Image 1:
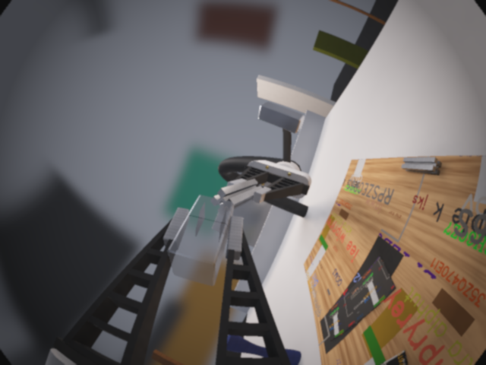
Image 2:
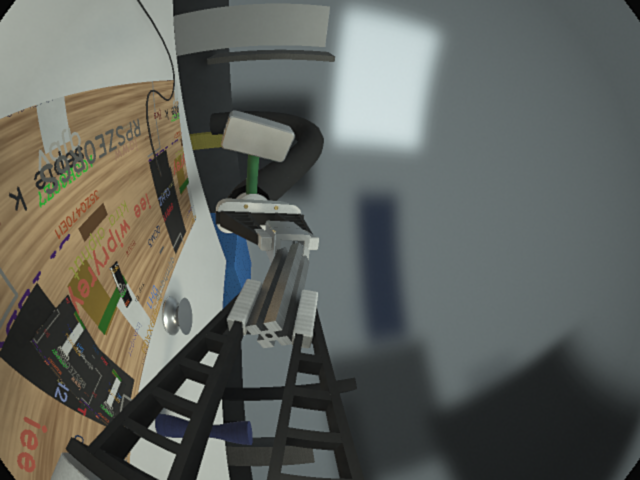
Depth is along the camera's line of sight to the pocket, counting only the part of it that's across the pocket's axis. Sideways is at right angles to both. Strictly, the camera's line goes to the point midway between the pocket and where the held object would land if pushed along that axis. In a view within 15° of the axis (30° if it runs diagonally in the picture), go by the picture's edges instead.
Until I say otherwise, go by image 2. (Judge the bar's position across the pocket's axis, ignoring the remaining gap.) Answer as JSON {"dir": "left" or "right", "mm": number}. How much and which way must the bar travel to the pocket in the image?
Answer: {"dir": "right", "mm": 1.4}
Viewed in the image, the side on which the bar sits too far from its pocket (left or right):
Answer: Left
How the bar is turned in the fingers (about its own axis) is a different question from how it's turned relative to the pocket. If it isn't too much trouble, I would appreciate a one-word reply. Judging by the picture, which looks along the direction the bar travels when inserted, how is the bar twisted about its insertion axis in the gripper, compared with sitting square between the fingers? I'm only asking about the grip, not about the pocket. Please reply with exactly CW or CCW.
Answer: CCW
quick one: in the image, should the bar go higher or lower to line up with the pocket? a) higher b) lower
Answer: b
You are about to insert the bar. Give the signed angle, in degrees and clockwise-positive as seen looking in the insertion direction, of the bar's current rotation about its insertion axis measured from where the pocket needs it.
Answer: -31°
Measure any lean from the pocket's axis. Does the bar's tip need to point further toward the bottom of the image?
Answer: Yes
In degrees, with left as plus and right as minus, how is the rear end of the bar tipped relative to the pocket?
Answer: +23°
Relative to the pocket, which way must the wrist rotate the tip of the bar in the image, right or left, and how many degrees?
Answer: Left, 23 degrees
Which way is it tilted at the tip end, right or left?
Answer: right
